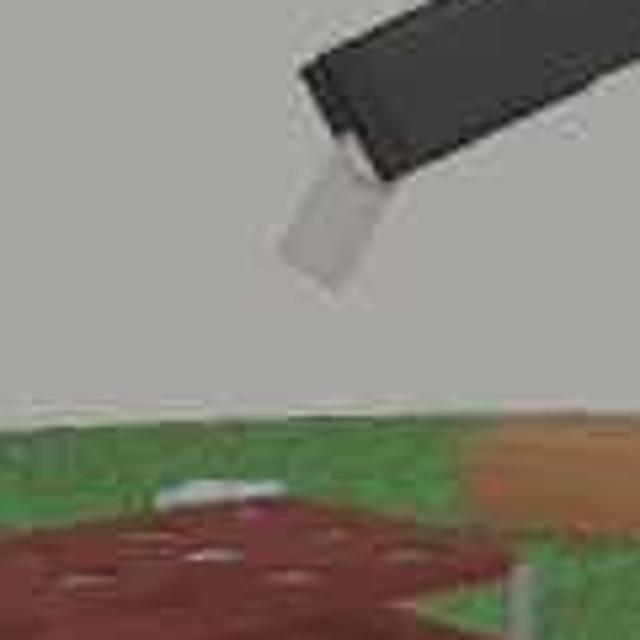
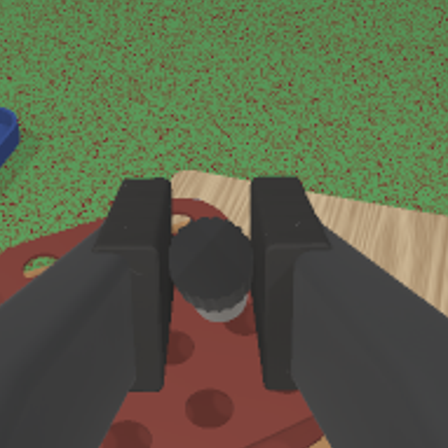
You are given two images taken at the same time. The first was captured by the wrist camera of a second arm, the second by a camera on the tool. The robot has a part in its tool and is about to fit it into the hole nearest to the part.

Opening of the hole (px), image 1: [327, 529]
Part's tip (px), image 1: [307, 272]
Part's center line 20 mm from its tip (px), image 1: [360, 177]
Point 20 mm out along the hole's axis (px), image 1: [321, 422]
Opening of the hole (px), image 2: [209, 408]
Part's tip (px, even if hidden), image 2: [219, 296]
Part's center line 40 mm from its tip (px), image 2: [210, 258]
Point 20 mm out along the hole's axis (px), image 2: [208, 367]
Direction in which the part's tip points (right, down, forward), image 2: [0.05, 0.45, 0.89]
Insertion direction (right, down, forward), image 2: [0.01, 0.85, 0.53]
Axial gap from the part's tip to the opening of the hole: 48 mm
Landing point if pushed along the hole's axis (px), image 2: [220, 406]
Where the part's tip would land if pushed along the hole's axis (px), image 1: [322, 526]

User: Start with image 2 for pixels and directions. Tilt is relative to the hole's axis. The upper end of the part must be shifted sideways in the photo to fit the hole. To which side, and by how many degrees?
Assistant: Right, 2.9°

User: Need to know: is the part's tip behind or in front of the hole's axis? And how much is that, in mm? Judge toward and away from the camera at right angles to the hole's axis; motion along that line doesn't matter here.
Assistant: Behind, 1 mm

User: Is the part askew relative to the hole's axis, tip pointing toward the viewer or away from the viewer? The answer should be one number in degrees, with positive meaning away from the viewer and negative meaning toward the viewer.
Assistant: 31.8

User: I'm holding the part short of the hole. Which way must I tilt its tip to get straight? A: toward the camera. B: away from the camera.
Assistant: A

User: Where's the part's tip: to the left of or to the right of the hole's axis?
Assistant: Right

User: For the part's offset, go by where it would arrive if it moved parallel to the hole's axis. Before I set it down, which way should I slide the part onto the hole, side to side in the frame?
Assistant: Left

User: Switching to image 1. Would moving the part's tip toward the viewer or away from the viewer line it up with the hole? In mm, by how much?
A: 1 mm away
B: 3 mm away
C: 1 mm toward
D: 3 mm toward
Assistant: D
